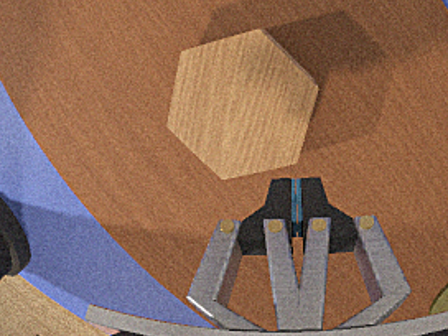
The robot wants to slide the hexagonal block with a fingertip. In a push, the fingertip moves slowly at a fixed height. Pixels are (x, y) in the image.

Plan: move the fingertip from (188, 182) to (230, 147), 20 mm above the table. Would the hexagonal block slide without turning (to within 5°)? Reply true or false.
false
